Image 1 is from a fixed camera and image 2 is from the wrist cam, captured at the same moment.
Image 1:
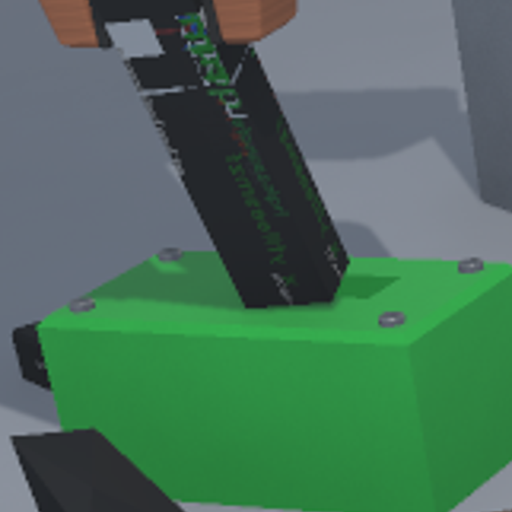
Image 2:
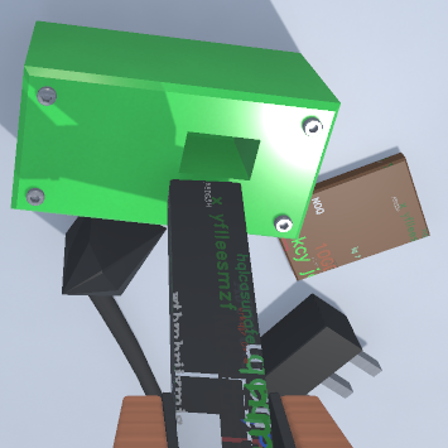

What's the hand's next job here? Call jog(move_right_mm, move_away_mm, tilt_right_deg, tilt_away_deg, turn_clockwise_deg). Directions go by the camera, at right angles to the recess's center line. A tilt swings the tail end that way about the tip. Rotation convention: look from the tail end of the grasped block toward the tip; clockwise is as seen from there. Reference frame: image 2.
jog(5.7, -6.2, 10, -19, 7)
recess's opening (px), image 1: (341, 285)
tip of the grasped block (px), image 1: (299, 289)
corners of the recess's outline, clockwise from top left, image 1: (280, 294), (314, 273), (401, 276), (368, 298)
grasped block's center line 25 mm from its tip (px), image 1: (236, 155)
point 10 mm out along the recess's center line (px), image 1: (330, 223)
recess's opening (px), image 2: (219, 156)
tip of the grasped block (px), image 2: (202, 190)
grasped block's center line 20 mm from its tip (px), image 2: (208, 276)
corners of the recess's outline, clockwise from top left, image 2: (187, 131), (260, 139), (249, 180), (178, 172)
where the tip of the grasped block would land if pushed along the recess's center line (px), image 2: (201, 185)
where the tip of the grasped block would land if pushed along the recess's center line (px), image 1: (302, 301)
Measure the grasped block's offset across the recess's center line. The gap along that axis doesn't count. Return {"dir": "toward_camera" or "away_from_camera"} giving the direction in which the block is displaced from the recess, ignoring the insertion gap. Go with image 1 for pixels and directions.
{"dir": "toward_camera"}
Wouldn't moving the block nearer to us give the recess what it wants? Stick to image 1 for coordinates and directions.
No
